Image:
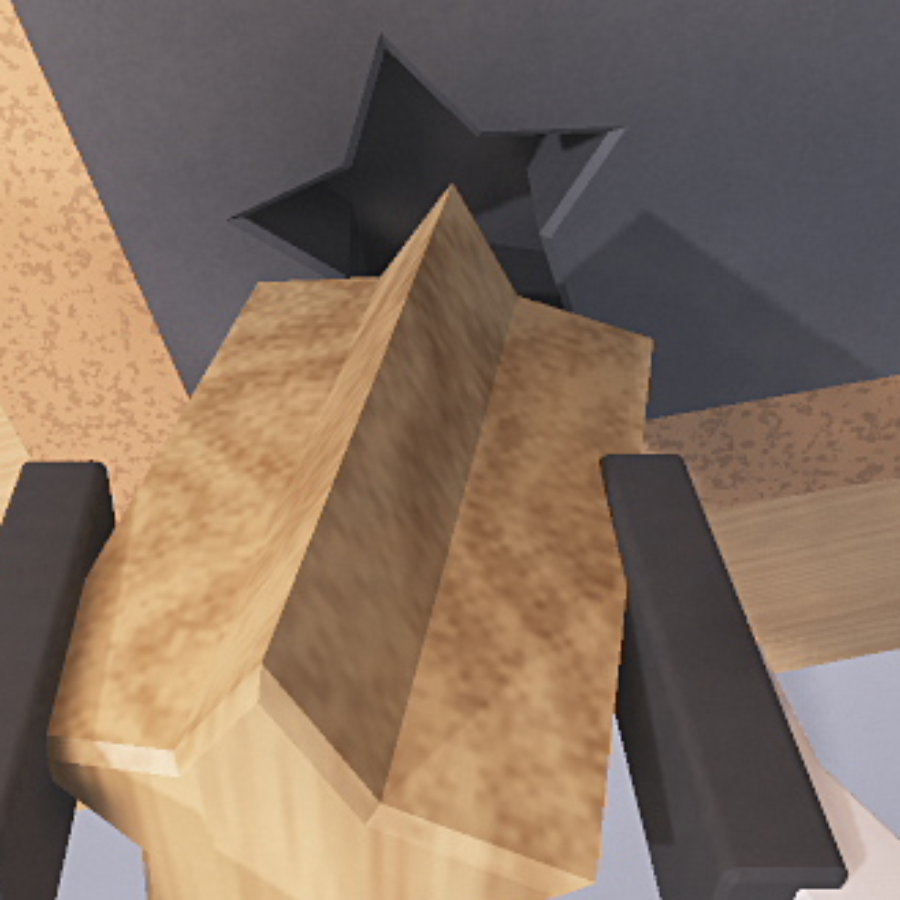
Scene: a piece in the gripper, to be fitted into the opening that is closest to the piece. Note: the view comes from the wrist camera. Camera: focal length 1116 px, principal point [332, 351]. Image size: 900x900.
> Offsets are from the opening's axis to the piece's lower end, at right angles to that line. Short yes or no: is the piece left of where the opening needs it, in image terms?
No
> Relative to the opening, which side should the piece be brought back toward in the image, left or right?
Left
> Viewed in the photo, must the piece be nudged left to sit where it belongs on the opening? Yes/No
Yes
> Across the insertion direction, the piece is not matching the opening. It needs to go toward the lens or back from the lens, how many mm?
Toward the lens, 5.2 mm.
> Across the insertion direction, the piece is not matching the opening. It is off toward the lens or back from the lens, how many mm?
Back from the lens, 5.2 mm.
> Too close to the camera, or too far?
Too far.
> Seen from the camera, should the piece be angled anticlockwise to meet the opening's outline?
Yes
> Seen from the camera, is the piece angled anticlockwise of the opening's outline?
No
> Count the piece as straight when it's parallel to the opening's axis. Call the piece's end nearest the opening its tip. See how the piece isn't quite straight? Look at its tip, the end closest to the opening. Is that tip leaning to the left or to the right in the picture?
Right
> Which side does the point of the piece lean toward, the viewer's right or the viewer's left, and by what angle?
The viewer's right, 13.0°
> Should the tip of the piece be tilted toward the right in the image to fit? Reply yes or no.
no
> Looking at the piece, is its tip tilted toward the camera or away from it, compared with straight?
toward
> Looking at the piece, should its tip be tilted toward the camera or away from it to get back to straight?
away
